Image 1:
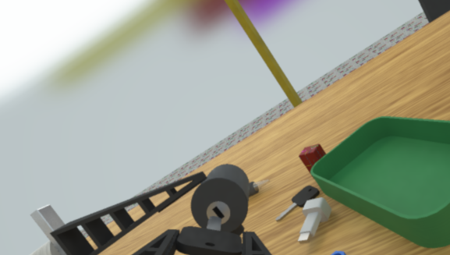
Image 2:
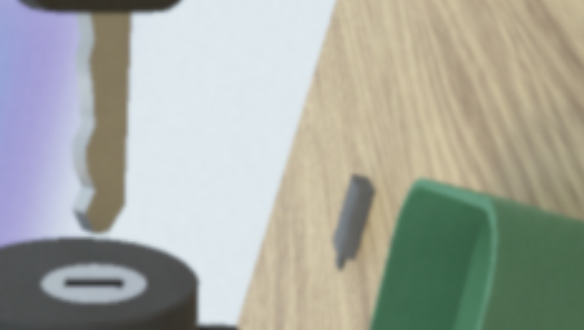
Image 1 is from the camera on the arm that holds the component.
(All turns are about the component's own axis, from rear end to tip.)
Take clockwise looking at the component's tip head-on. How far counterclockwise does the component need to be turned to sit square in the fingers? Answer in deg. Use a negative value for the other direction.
-9
